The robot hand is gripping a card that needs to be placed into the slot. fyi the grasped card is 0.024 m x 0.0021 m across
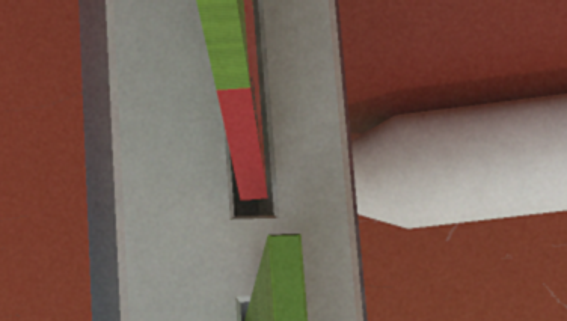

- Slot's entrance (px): (244, 69)
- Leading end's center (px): (244, 60)
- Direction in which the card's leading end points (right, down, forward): [-0.01, 0.22, 0.98]
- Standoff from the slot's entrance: 2 mm
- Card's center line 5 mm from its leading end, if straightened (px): (248, 30)
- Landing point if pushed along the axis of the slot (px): (242, 70)

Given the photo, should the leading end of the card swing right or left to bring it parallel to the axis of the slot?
Left

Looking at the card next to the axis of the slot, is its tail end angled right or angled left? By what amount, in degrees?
Left, 8°

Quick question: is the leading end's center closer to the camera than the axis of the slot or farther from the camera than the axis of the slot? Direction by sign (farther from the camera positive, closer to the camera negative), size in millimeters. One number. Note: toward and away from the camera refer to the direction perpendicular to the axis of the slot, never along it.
0
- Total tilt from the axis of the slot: 8°
